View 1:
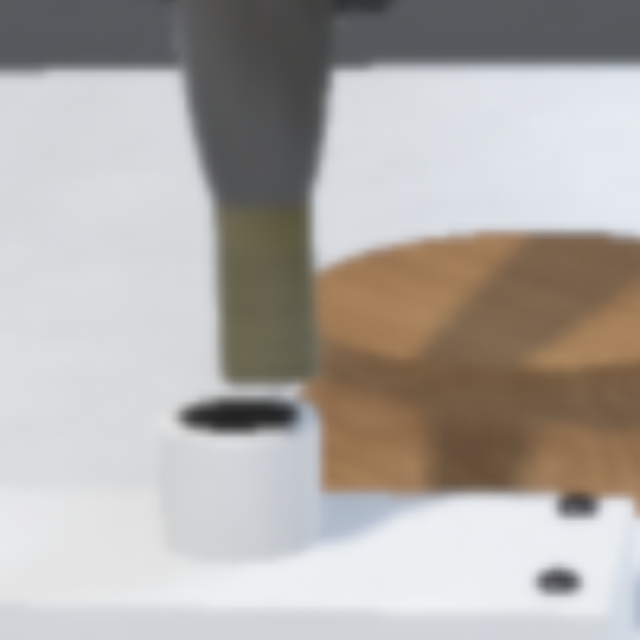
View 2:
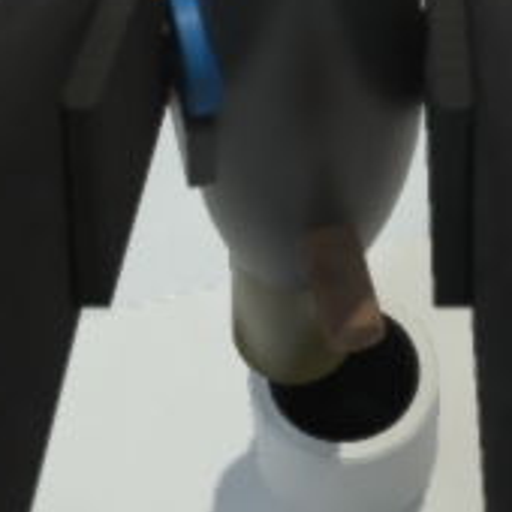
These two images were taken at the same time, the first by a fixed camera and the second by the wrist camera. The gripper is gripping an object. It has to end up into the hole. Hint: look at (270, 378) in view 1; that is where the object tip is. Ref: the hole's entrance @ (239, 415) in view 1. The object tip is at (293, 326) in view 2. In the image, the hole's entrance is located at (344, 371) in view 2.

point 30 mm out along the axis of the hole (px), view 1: (233, 131)
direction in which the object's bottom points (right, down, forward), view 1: [0.03, 0.99, 0.14]
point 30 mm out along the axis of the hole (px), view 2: (335, 177)
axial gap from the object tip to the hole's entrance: 4.8 mm
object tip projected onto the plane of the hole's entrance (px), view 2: (295, 354)
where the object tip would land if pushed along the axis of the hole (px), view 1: (270, 423)
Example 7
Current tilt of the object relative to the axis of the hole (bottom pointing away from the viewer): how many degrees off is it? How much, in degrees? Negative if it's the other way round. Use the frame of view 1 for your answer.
-6
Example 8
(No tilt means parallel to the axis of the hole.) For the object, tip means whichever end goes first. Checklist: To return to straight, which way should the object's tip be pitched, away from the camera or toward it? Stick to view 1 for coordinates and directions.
The tip should be pitched 6° away from the camera.
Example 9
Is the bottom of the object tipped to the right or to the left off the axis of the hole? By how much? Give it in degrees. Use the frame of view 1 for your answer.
1° right
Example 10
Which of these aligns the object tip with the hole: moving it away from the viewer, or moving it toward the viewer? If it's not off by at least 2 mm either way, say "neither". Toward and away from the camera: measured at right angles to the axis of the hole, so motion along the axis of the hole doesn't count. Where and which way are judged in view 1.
away
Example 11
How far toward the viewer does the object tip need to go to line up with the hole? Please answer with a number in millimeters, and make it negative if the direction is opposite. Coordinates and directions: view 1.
-3.0
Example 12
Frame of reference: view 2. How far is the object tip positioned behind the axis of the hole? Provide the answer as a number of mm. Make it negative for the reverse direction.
1.9
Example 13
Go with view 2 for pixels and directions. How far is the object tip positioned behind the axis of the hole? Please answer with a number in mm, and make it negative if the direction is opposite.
1.9
